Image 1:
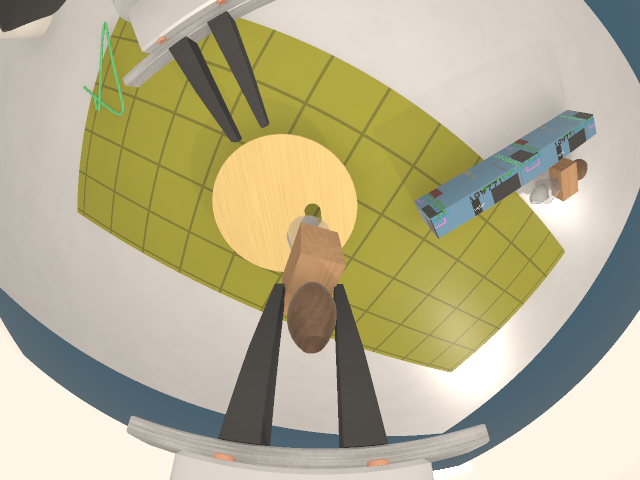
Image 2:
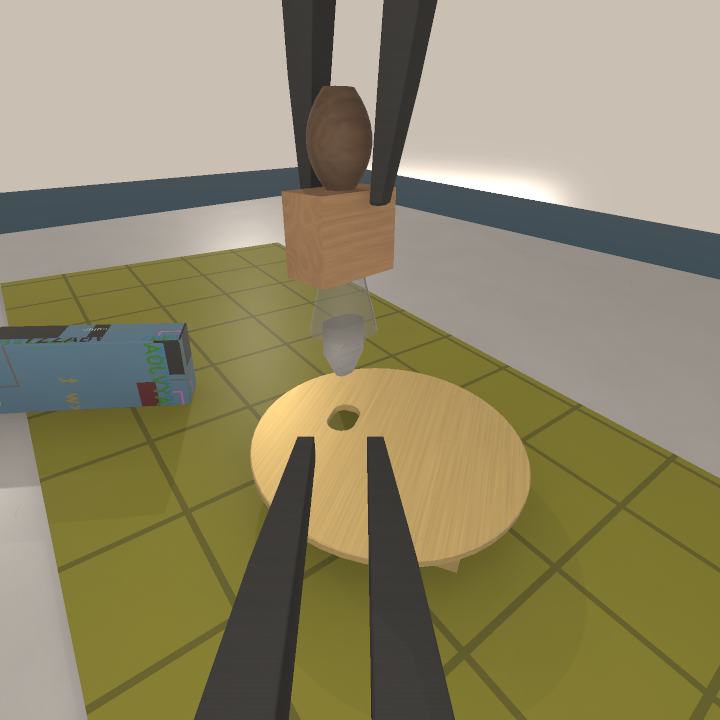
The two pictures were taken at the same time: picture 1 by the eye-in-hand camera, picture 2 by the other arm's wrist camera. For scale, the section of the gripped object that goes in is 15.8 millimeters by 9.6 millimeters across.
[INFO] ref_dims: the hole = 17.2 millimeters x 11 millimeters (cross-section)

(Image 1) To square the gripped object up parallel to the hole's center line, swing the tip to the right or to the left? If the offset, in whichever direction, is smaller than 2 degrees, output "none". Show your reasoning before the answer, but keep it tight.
Tip at (307, 221)
50 mm back along its center line: (309, 272)
If it were straight, that would be at (300, 269)
The difference has a component of 9.0 px to the right
At about 2.39 px/mm, that's 9.0 / 2.39 = 3.8 mm
Its tail end leans asin(3.8 / 50) = 4° that way, so its tip points to the left
Answer: Right

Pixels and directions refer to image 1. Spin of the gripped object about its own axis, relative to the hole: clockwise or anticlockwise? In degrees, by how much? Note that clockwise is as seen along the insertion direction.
26 degrees clockwise

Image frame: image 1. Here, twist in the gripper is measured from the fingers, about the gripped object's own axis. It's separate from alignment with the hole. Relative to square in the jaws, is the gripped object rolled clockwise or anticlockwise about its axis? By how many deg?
19 degrees clockwise

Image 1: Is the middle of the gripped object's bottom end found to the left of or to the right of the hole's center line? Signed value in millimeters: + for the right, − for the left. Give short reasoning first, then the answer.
Tip at (307, 221), hole at (313, 215)
Gap along the axis ≈ 25.6 mm
Pushed straight in, it lands at (309, 206)
Its miss has a component of 4.6 px to the left
Scale that way ≈ 1.47 px/mm
Offset = 4.6 / 1.47 = 3.1 mm
Answer: -3.1

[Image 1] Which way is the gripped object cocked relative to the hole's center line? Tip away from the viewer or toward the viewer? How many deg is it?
1 degree toward

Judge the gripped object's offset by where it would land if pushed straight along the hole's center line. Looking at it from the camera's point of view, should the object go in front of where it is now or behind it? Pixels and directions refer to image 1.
behind

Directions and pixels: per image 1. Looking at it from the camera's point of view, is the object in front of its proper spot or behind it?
front
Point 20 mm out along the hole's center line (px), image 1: (311, 227)
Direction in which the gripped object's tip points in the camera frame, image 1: [-0.06, -0.49, 0.87]
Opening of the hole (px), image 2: (343, 416)
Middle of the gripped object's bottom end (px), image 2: (344, 372)
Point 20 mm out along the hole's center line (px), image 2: (345, 375)
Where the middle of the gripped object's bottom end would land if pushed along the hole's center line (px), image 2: (342, 427)

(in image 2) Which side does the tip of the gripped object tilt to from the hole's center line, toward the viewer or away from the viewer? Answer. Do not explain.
Toward

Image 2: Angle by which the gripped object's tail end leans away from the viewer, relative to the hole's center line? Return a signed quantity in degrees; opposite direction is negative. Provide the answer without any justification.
3
